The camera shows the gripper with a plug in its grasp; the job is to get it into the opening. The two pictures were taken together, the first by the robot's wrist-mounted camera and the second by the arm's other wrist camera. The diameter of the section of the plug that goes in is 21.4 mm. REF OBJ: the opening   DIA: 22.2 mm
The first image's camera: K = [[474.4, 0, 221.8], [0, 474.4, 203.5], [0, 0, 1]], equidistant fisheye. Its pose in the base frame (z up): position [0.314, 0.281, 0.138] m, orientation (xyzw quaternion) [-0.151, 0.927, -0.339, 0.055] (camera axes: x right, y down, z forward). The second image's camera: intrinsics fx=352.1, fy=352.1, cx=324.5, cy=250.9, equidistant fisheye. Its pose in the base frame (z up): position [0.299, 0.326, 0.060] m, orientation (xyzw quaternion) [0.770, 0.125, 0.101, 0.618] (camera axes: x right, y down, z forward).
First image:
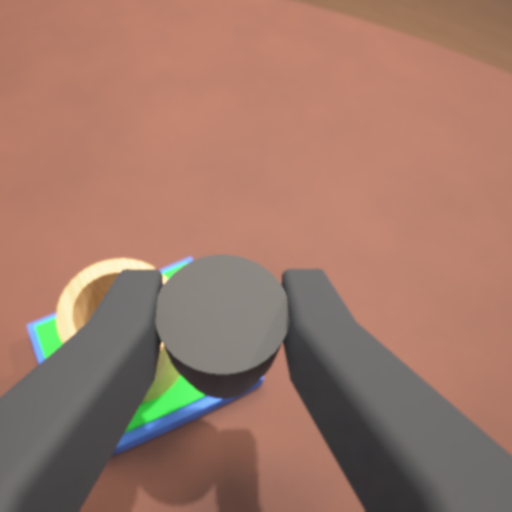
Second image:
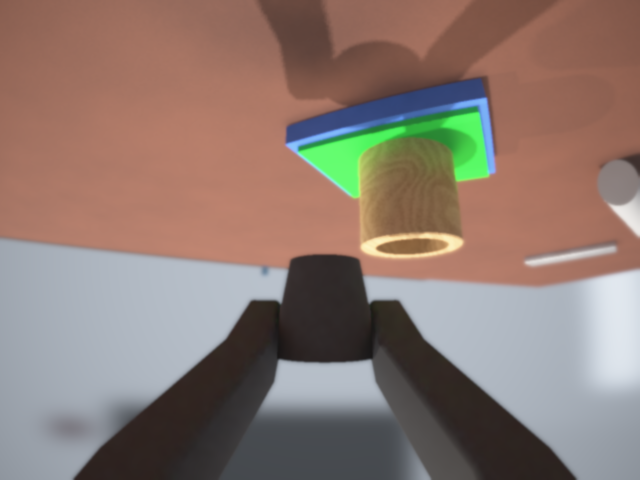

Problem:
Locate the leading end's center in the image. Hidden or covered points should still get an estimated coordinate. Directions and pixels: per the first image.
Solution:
[222, 360]

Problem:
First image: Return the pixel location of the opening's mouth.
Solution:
[115, 310]

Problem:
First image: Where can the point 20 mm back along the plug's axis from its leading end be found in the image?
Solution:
[222, 319]

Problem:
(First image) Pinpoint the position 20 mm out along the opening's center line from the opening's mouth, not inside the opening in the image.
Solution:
[98, 265]

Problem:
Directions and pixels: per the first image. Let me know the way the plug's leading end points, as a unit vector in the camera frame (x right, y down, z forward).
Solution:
[0.00, 0.64, 0.76]

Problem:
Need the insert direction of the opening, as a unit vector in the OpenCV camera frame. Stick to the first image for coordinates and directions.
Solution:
[0.00, 0.64, 0.76]

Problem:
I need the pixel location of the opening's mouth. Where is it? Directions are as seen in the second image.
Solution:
[412, 247]

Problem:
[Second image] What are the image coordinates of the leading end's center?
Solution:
[325, 261]

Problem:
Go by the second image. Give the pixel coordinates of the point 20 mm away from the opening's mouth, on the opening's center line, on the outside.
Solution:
[415, 315]

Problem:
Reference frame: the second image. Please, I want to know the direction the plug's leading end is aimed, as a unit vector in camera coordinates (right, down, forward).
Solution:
[0.00, -0.98, 0.22]

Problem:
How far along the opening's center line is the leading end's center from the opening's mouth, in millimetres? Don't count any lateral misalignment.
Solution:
7.0 mm

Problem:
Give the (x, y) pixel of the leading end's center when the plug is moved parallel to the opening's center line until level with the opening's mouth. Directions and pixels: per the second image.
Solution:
[325, 233]

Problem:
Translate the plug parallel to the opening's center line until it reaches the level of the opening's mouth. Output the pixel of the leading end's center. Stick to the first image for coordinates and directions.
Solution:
[222, 371]

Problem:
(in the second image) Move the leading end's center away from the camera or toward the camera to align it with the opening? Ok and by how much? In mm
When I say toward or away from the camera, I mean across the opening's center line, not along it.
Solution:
away, 18.7 mm
